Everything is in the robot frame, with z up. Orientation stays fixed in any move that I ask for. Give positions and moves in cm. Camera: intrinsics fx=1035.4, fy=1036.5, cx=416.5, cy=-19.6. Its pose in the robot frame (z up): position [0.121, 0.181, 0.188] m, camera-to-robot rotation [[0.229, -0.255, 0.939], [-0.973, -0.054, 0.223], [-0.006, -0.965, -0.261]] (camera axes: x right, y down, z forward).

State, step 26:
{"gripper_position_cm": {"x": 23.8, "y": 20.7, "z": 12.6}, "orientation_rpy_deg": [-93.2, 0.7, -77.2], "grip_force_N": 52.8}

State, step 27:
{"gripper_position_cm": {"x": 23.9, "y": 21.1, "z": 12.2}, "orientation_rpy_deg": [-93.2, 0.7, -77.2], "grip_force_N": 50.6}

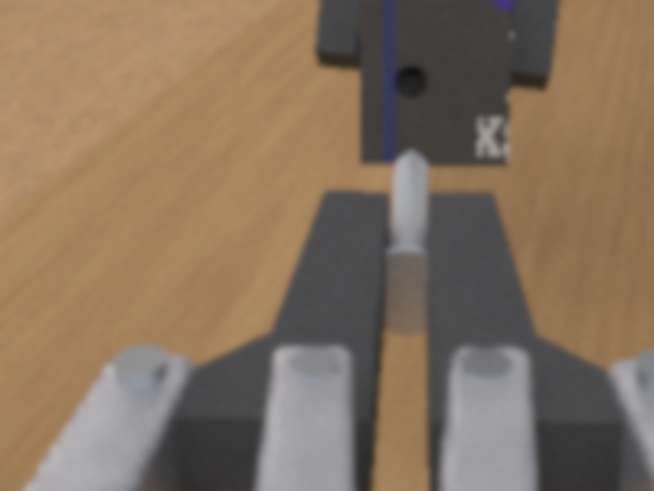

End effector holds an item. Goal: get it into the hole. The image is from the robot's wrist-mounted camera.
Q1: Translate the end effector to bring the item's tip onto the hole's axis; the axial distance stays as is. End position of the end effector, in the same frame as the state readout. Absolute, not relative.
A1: {"x": 23.9, "y": 21.2, "z": 12.2}
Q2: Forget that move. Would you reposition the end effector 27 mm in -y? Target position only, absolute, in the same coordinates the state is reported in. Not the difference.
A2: {"x": 23.9, "y": 18.4, "z": 12.2}
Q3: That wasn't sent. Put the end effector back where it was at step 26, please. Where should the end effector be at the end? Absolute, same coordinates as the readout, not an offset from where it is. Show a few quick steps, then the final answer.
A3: Now at {"x": 23.9, "y": 21.1, "z": 12.2}
Move by {"x": -0.1, "y": -0.4, "z": 0.4}
x: 23.9 - 0.1 = 23.8
y: 21.1 - 0.4 = 20.7
z: 12.2 + 0.4 = 12.6
Answer: {"x": 23.8, "y": 20.7, "z": 12.6}
